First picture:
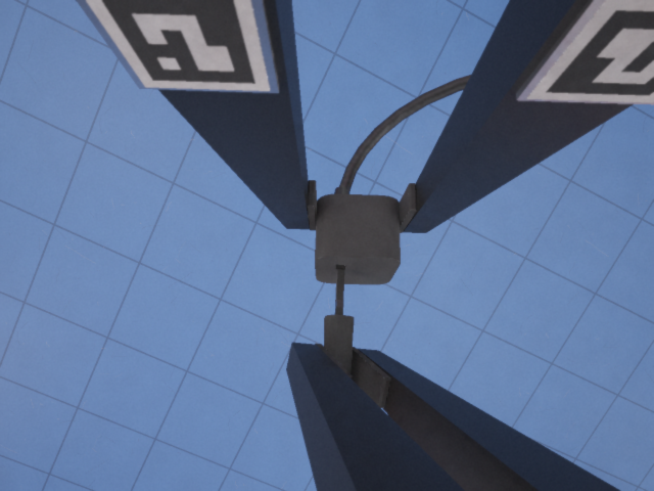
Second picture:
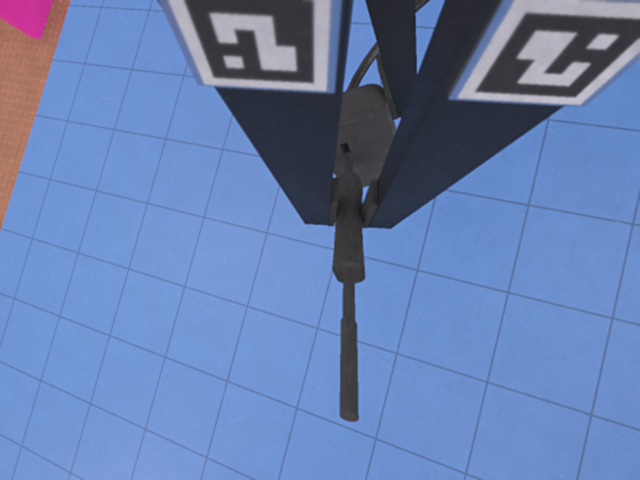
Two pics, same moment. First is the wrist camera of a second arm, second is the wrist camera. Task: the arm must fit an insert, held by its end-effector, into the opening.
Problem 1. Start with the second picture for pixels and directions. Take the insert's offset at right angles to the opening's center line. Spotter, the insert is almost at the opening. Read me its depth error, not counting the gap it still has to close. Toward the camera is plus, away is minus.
-3.0 mm
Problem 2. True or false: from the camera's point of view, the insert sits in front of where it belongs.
False
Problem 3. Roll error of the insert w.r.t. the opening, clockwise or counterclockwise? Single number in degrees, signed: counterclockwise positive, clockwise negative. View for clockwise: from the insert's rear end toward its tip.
-4
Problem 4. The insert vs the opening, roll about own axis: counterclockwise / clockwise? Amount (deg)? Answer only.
4° clockwise
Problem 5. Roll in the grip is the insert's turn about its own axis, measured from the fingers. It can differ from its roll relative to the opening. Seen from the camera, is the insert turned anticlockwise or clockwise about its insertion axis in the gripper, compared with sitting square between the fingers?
Anticlockwise
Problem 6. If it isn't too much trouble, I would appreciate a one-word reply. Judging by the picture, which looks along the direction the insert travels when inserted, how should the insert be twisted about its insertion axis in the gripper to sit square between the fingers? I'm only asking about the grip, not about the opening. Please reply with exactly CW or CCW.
CW
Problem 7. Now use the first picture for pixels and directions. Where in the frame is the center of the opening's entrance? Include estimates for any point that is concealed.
[340, 267]
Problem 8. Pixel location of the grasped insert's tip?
[340, 270]
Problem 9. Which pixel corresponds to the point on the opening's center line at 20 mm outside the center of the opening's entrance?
[339, 342]
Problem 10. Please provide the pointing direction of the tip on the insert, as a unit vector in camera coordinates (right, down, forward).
[0.05, -0.94, 0.34]
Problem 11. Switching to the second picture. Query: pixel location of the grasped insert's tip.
[348, 156]
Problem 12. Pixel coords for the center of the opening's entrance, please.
[345, 148]
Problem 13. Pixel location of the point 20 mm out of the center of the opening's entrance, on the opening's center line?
[346, 192]
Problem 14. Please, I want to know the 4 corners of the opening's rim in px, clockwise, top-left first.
[339, 144], [347, 142], [351, 152], [344, 154]
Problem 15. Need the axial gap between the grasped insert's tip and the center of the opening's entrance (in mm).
0.2
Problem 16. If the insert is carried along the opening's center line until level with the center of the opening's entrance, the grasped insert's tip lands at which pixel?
[348, 156]
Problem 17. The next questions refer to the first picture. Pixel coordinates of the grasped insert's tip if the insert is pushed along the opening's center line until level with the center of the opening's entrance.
[340, 270]
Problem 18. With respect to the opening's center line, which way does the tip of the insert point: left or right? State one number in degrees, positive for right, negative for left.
1
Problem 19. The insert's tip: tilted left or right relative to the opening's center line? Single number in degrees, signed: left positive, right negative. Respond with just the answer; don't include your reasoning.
-1
